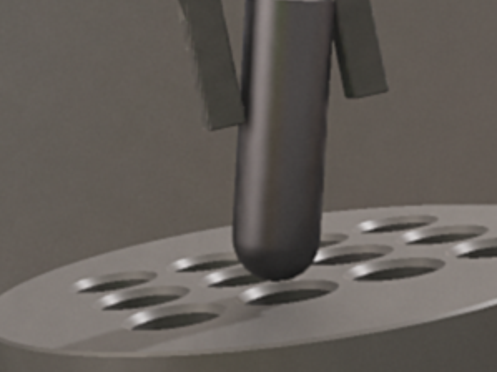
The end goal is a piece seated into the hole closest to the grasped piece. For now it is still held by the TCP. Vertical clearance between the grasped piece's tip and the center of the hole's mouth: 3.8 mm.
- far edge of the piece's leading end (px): (273, 278)
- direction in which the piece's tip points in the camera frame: [-0.05, 1.00, 0.05]
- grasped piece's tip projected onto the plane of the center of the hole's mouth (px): (275, 294)
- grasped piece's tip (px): (273, 280)
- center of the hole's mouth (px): (286, 292)
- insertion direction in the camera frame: [0.15, 0.99, 0.00]

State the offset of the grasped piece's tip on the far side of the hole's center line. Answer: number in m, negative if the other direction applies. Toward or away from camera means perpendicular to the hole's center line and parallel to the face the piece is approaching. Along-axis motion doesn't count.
-0.0012

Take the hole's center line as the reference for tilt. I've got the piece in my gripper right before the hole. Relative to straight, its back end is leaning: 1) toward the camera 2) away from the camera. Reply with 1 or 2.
1
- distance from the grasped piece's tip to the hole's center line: 0.0032 m
